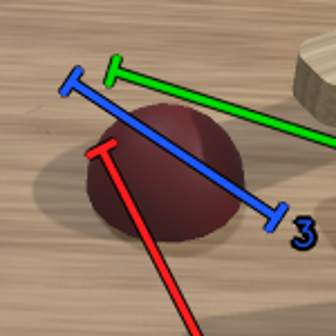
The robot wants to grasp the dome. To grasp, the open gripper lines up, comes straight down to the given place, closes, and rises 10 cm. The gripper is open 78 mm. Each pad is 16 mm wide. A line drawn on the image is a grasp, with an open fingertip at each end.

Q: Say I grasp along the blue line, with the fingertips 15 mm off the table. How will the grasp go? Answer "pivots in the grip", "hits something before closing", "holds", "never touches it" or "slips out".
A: slips out
